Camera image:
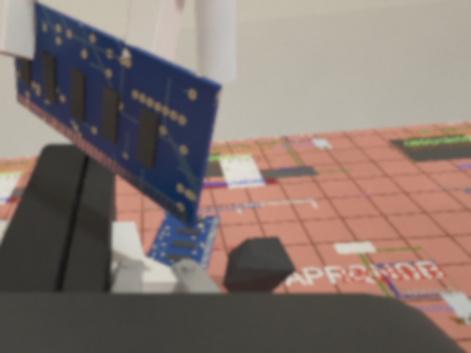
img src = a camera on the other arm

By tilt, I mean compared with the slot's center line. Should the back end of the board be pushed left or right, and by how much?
Left, 3°
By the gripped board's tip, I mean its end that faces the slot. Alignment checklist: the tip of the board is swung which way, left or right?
left
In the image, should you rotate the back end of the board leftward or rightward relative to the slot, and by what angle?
Leftward, 3°
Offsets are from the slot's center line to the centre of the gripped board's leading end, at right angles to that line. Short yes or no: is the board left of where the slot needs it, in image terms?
No
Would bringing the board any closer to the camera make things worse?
No
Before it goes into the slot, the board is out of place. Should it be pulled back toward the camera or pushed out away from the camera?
Pulled back
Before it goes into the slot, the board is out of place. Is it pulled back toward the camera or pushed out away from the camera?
Pushed out
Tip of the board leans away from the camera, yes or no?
Yes
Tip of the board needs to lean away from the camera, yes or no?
No
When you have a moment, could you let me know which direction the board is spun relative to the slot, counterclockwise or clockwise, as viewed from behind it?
Counterclockwise
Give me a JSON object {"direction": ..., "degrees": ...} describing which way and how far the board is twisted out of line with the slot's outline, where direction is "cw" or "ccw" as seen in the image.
{"direction": "ccw", "degrees": 42}
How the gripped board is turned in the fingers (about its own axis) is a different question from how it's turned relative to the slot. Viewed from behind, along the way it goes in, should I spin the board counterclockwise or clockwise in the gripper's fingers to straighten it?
counterclockwise
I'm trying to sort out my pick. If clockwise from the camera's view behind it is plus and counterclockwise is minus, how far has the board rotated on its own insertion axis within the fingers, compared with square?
24°
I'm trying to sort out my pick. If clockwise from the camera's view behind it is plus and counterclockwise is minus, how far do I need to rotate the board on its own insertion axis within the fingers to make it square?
-24°
